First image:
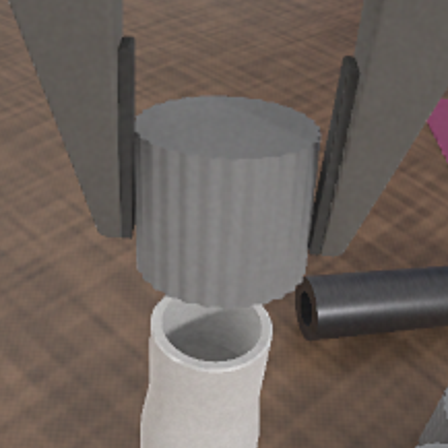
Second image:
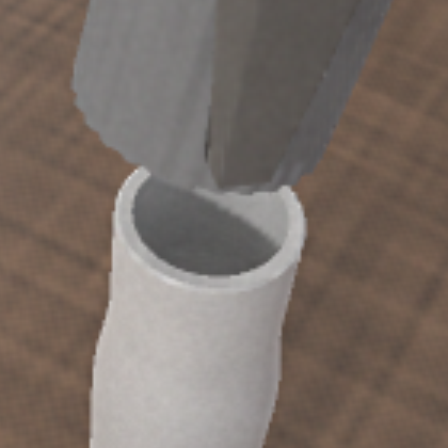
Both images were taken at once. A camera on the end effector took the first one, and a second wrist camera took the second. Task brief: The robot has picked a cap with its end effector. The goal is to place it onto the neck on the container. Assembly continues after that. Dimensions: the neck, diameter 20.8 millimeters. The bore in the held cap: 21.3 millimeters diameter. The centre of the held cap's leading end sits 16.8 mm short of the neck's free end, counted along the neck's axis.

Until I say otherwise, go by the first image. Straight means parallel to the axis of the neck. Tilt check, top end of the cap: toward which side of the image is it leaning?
Left
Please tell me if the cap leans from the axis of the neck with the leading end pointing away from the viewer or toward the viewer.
Toward
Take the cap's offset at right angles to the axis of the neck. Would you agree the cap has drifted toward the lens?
Yes
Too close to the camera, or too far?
Too close.
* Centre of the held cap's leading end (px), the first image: (221, 260)
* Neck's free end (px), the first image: (211, 323)
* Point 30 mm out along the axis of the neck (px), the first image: (227, 178)
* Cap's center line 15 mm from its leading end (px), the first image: (225, 169)
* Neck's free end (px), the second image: (211, 214)
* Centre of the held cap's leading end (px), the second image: (201, 103)
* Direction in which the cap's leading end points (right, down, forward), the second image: [-0.19, 0.62, 0.76]
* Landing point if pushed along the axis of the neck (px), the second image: (187, 219)
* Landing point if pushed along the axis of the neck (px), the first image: (212, 335)
